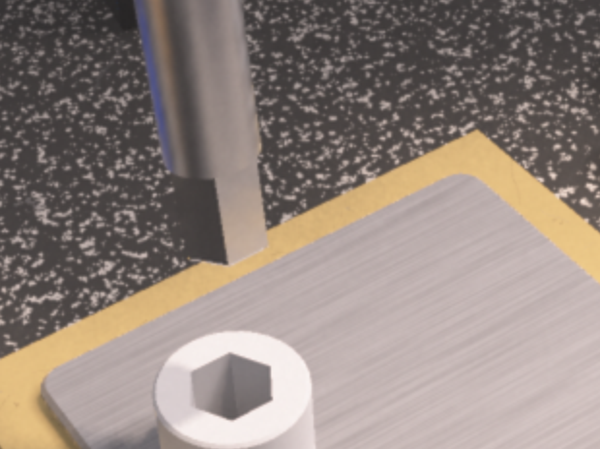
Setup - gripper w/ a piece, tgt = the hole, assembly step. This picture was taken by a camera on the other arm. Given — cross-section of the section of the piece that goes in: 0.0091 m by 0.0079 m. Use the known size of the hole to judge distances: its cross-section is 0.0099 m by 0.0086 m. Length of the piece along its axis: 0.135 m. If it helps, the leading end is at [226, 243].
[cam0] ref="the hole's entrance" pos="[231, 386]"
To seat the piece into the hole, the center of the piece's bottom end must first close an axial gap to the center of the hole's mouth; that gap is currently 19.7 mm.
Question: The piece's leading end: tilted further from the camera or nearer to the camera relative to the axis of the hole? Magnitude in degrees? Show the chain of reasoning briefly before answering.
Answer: If it were straight, the piece would be seen about 48° from end-on
It's seen about 57° from end-on
Its upper end leans 57 - 48 = 9° further from the camera, so its leading end points nearer to the camera
So: nearer, 9°
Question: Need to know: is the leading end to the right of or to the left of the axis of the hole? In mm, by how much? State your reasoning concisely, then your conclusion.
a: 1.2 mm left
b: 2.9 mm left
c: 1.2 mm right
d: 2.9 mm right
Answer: Leading end at [226, 243], hole at [231, 386]
Gap along the axis ≈ 19.7 mm
Pushed straight in, it lands at [241, 382]
Its miss has a component of 11.1 px to the right
Scale that way ≈ 9.46 px/mm
Offset = 11.1 / 9.46 = 1.2 mm
So: c
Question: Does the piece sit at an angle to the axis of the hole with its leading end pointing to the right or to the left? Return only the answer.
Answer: right
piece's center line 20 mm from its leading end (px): [195, 52]
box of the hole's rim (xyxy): [190, 353, 272, 419]
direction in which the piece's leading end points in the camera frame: [0.13, 0.72, 0.68]
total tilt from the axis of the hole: 9°
